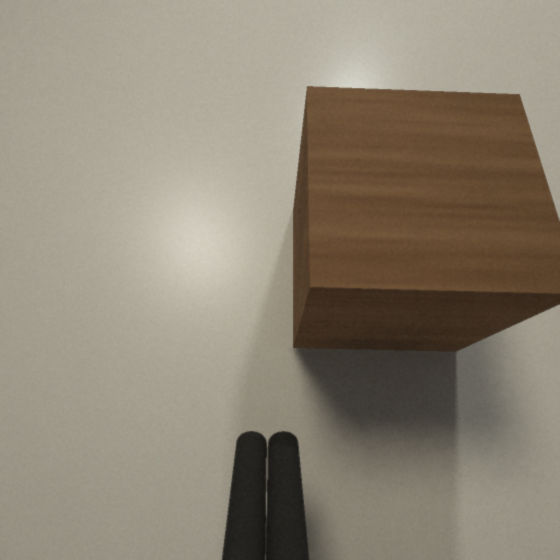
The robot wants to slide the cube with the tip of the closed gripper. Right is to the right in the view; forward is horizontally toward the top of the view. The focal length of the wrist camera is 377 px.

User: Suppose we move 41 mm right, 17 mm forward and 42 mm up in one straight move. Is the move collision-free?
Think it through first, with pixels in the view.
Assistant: Path of the gripper's tip: (267, 462) to (514, 361)
Height above the table: 25 mm to 66 mm
Nothing is in the way.
Answer: Yes.
